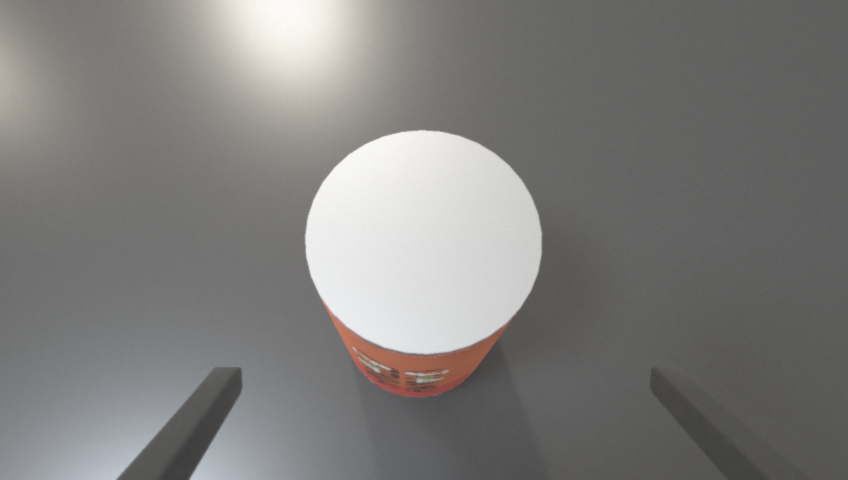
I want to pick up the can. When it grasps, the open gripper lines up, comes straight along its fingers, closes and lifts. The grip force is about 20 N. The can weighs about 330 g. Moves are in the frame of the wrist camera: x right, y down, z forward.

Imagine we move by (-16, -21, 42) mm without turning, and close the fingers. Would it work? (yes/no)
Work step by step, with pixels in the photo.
Open fingertips: (228, 280) and (551, 281)
Their height above the table: 98 mm
Way in: clear.
The fingers overlap it by 29 mm from their tips.
Width at the pads: 65 mm
Once gripped, the pads press on it about 10° from head-on.
Weight: about 330 g
Center of mass: (419, 290)
The pads can hold that.
Answer: yes

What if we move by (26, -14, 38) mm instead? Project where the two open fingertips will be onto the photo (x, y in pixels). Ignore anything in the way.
(363, 304) and (690, 304)

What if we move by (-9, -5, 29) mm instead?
(237, 337) and (583, 337)

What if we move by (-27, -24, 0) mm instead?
(132, 280) and (542, 281)

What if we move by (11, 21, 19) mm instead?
(303, 440) and (667, 438)
